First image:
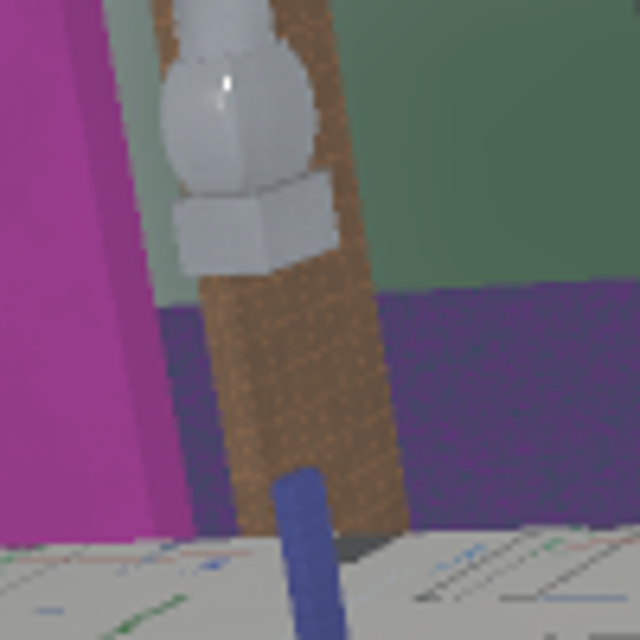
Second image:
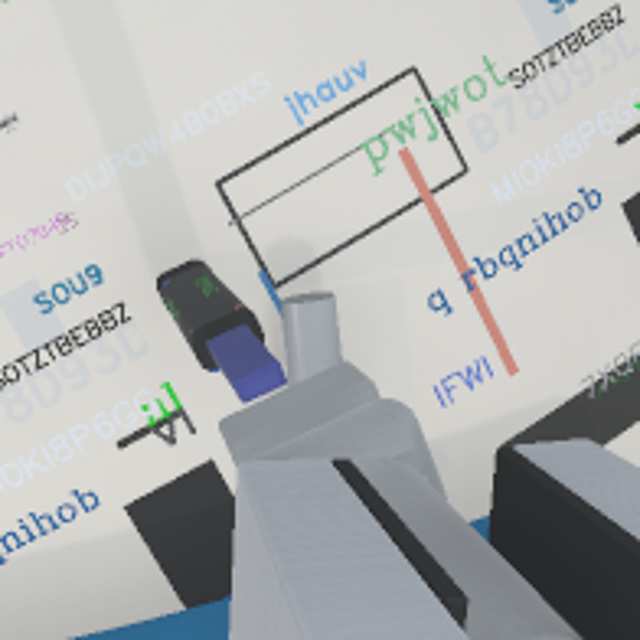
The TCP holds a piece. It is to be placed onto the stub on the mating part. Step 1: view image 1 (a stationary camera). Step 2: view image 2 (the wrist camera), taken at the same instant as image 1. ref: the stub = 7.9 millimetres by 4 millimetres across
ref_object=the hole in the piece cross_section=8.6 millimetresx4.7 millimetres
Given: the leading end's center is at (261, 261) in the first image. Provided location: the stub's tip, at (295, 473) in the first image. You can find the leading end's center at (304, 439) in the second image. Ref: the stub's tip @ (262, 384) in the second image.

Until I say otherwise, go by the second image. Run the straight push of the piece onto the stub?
Yes. It's lined up and straight, so push it straight on.

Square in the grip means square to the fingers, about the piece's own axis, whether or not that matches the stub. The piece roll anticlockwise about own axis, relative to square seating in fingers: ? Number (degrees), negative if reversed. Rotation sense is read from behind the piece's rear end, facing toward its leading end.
+24
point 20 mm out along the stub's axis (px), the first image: (272, 332)
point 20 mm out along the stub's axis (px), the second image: (288, 418)
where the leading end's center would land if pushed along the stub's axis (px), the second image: (262, 385)
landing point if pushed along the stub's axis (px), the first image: (296, 473)
